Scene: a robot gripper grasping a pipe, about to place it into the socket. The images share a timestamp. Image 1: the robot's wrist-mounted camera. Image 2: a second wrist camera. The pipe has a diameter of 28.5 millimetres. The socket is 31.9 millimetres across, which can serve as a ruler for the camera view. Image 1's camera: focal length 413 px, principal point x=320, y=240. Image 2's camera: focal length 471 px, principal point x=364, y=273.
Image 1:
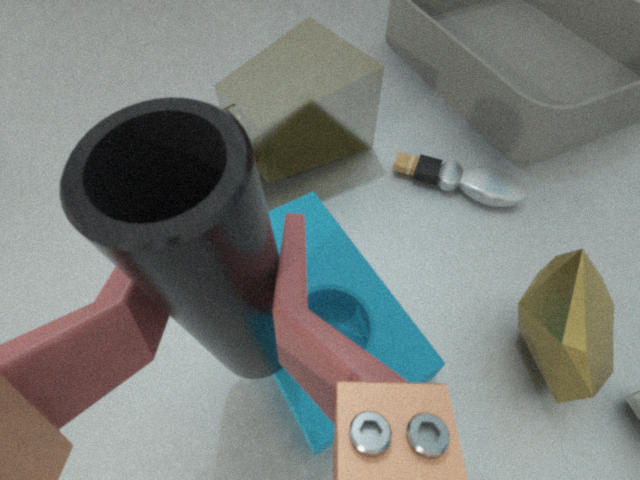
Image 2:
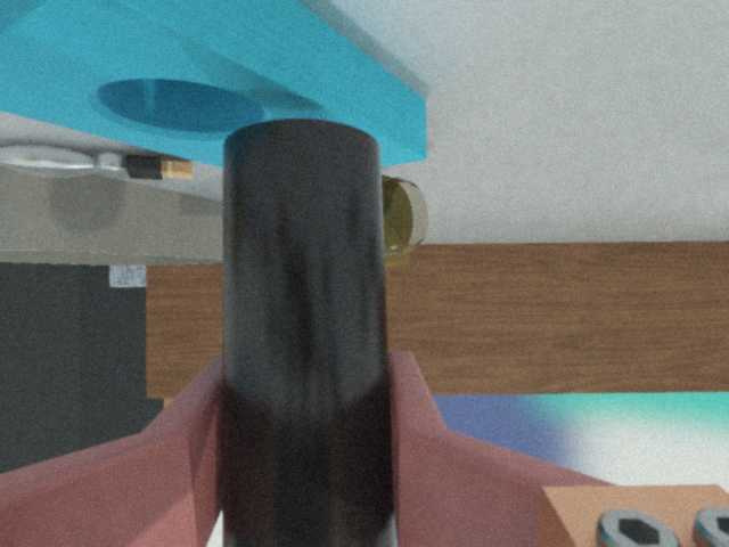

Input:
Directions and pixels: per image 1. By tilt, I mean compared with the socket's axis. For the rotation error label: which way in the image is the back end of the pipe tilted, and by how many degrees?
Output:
Left, 2.3°
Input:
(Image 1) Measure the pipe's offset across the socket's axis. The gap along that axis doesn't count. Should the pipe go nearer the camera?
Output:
No
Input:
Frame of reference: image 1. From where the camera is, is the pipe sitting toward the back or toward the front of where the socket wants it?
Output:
front
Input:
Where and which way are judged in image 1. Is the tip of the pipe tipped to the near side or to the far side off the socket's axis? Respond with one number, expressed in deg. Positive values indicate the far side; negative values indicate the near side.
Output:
5.5
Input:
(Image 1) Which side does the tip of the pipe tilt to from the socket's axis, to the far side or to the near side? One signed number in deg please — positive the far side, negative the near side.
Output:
5.5
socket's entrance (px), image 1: x=329, y=324
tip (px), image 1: x=257, y=336
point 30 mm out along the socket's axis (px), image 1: x=331, y=288
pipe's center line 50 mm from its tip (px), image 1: x=224, y=280
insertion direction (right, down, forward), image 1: [0.00, 0.56, 0.83]
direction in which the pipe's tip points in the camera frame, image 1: [0.02, 0.48, 0.88]
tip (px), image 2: x=303, y=152
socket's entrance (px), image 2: x=185, y=115
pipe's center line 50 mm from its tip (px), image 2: x=308, y=431
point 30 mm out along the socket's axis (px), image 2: x=186, y=261
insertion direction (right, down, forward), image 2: [-0.01, -1.00, 0.02]
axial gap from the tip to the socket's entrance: 11 mm
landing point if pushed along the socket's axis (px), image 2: x=302, y=95
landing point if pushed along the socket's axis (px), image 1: x=260, y=347
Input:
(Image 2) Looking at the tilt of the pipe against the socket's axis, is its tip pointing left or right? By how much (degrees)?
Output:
right, 0.2°
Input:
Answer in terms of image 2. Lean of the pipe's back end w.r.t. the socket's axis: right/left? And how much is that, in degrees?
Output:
left, 0.2°
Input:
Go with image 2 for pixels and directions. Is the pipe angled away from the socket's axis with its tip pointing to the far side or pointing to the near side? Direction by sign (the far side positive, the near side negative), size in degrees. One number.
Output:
5.9
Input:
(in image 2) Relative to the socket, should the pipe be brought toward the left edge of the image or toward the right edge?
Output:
It should be brought toward the left edge.
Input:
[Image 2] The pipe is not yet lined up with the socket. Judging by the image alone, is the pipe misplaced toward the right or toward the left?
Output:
Toward the right
